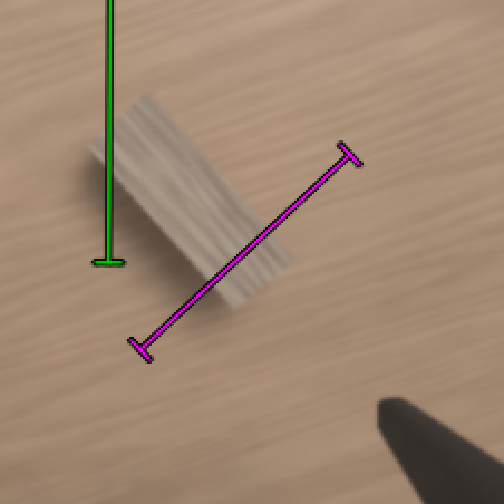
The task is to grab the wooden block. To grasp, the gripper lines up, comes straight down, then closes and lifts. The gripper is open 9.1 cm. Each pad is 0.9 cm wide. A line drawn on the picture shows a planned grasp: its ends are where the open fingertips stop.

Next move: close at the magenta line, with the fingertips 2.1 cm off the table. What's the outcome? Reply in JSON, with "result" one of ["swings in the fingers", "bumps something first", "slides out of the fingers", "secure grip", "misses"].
{"result": "secure grip"}
